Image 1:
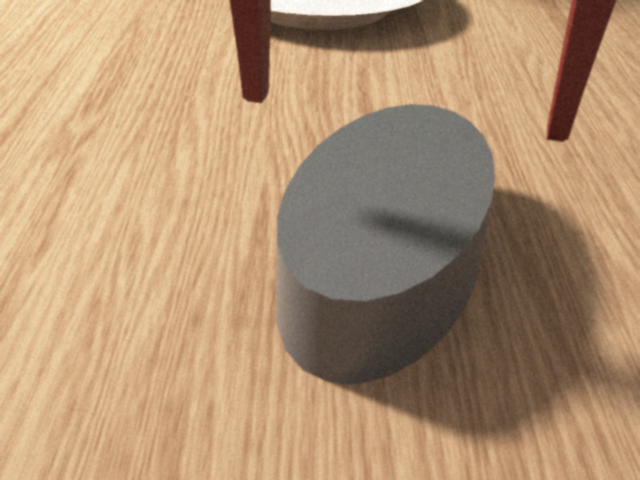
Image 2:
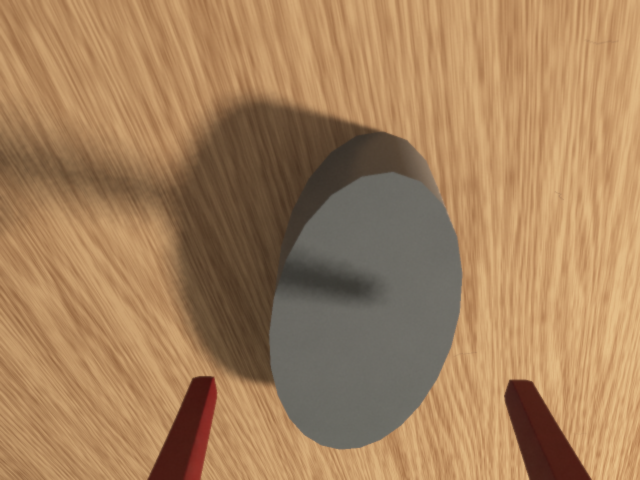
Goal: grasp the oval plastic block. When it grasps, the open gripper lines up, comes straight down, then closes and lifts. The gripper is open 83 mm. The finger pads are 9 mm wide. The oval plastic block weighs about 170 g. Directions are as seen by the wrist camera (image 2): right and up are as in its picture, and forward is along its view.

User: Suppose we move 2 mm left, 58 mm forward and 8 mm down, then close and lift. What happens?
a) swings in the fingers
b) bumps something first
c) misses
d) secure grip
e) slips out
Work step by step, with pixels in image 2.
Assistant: Open fingertips: (240, 361) and (444, 363)
Their height above the table: 16 mm
Way in: clear.
The fingers overlap it by 14 mm from their tips.
Width at the pads: 59 mm
Once gripped, the pads press on it about 10° from head-on.
Weight: about 170 g
Center of mass: (358, 312), 27 mm horizontally from the middle of where it's gripped
The pads can hold that.
Answer: d
